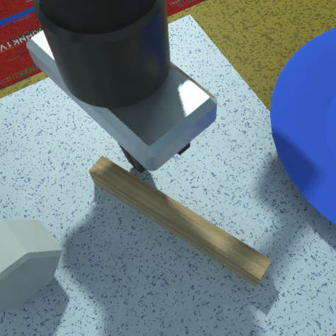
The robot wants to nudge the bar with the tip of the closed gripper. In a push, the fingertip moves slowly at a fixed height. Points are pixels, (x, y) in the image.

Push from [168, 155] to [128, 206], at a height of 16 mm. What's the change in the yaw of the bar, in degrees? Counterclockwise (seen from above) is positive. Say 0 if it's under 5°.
19
